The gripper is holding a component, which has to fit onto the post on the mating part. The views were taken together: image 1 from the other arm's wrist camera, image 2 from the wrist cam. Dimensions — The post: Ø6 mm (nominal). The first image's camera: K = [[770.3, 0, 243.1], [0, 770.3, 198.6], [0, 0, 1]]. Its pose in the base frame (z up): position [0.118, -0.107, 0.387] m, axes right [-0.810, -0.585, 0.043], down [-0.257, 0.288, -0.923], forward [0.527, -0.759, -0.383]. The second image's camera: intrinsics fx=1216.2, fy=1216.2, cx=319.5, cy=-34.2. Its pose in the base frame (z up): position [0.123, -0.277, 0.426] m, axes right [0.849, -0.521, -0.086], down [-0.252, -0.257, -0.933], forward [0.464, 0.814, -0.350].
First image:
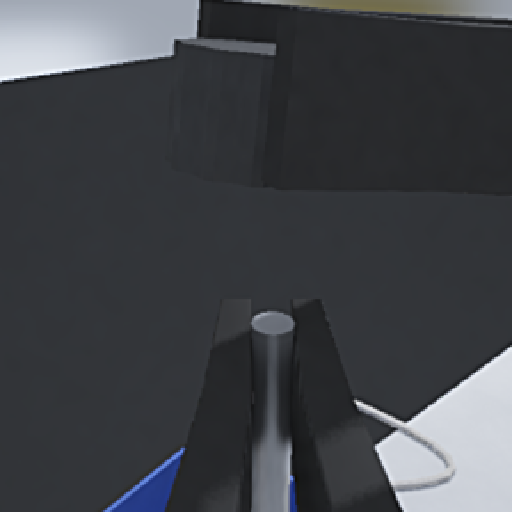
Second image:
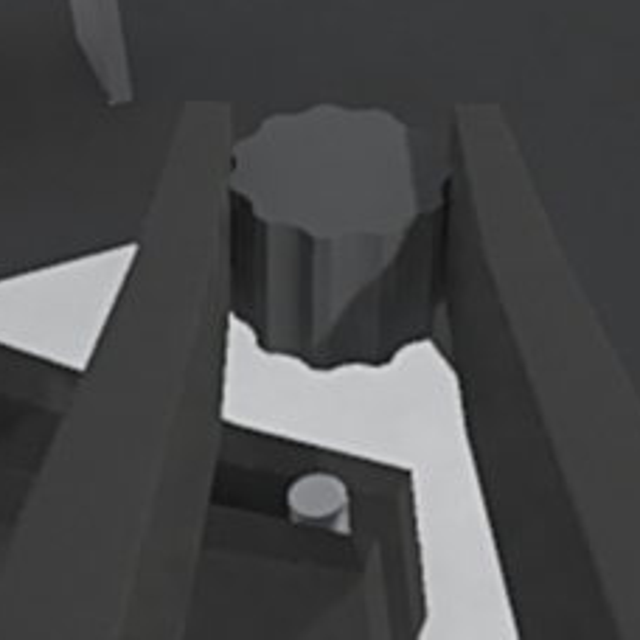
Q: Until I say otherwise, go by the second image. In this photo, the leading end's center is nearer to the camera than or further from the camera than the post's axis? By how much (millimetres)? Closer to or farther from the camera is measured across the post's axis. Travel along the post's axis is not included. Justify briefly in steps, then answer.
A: The second image: leading end at (336, 294), post at (317, 495)
The first image: leading end at (247, 167), post at (272, 323)
Let g be the gap along the axis, d the offset away from the second image's camera, and s the offset to the right in the second image
s ≈ 3.8 mm
In the second image it looks 18.4 mm out along the axis: 0.75 g + 0.66 d - 0.01 s = 18.4
In the first image it looks 20.4 mm out along the axis: 0.85 g - 0.25 d + 0.47 s = 20.4
Solving: g = 22.6 mm, d = 2.3 mm
Answer: Further, 2.3 mm
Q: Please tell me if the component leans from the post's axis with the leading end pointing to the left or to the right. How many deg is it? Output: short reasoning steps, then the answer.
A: Leading end at (336, 294)
10 mm back along its center line: (338, 214)
If it were straight, that would be at (328, 206)
The difference has a component of 8.4 px to the right
At about 10.14 px/mm, that's 8.4 / 10.14 = 0.8 mm
Its tail end leans asin(0.8 / 10) = 5° that way, so its leading end points to the left
Answer: Left, 5 degrees
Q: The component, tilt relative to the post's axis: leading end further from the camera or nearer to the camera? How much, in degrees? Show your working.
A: If it were straight, the component would be seen about 57° from end-on
It's seen about 49° from end-on
Its tail end leans 57 - 49 = 8° nearer to the camera, so its leading end points further from the camera
Answer: Further, 8 degrees
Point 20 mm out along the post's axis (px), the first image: (275, 192)
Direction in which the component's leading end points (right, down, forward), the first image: [-0.10, 0.96, 0.26]
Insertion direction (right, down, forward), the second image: [0.08, 0.95, 0.31]
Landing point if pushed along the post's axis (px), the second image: (351, 476)
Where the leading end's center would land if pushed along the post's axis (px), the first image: (246, 314)
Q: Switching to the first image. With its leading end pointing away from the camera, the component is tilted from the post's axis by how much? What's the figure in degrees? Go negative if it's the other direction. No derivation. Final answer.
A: -8
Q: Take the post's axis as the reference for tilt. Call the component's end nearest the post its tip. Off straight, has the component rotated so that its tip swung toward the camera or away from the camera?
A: Toward the camera
